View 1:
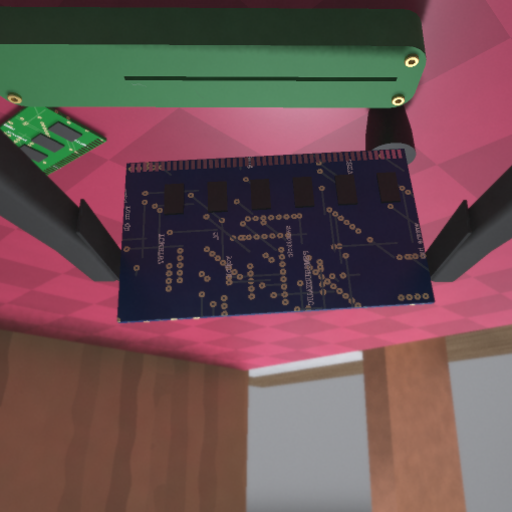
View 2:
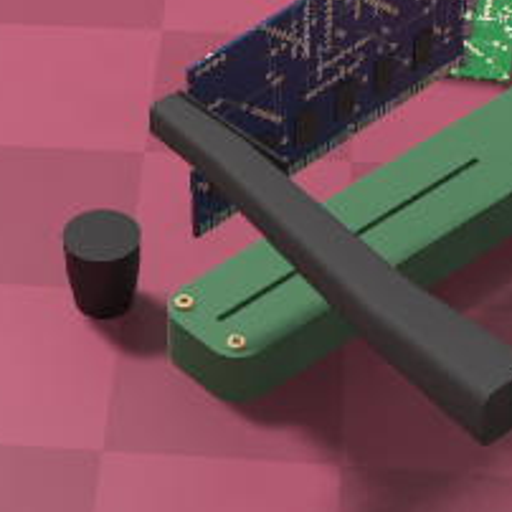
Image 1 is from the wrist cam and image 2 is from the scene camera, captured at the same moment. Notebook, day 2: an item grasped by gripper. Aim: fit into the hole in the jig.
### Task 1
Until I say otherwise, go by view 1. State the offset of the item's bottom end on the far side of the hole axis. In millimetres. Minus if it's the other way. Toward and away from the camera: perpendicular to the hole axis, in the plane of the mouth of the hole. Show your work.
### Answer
View 1: leading end at (266,156), hole at (260,78)
View 2: leading end at (331,147), hole at (352,236)
Let g be the gap along the axis, d the offset away from view 1's camera, and s the offset to the right in view 1
s ≈ 2.3 mm
In view 1 it looks 24.8 mm out along the axis: 0.75 g + 0.66 d - 0.01 s = 24.8
In view 2 it looks -6.1 mm across the axis (right is positive): -0.71 d - 0.71 s = -6.1
Solving: g = 27.6 mm, d = 6.3 mm
So: +6.3

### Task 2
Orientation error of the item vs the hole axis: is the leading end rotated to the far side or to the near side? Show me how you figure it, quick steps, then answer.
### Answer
If it were straight, the item would be seen about 57° from end-on
It's seen about 54° from end-on
Its back end leans 57 - 54 = 3° to the near side, so its leading end points to the far side
So: Far side

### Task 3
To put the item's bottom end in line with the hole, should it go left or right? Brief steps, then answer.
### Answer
Leading end at (266,156), hole at (260,78)
Gap along the axis ≈ 27.4 mm
Pushed straight in, it lands at (267,91)
Its miss has a component of 6.5 px right
Scale that way ≈ 2.83 px/mm
Offset = 6.5 / 2.83 = 2.3 mm
So: Left

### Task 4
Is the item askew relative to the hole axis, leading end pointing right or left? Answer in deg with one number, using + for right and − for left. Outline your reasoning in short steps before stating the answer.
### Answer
Leading end at (266,156)
50 mm back along its center line: (276,294)
If it were straight, that would be at (265,297)
The difference has a component of 10.6 px right
At about 3.3 px/mm, that's 10.6 / 3.3 = 3.2 mm
Its back end leans asin(3.2 / 50) = 4° that way, so its leading end points left
So: -4

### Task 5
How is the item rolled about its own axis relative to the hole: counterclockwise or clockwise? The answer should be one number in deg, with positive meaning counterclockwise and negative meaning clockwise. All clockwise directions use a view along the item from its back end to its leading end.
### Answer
0

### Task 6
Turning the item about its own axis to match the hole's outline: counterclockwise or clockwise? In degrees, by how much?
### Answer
0°
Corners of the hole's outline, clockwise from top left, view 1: (129,76), (391,77), (390,81), (131,80)
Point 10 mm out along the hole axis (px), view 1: (260,102)
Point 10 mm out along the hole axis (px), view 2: (353,207)
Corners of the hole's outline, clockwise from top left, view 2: (221,314), (469,160), (474,164), (226,318)
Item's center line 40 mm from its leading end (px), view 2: (333,28)
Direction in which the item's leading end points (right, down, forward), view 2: [0.07, 0.75, 0.65]
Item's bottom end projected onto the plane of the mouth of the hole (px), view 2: (328,228)

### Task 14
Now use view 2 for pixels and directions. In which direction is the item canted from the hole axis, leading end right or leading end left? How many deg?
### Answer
Right, 1°

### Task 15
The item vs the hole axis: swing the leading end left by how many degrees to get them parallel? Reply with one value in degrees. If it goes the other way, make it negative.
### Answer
+1
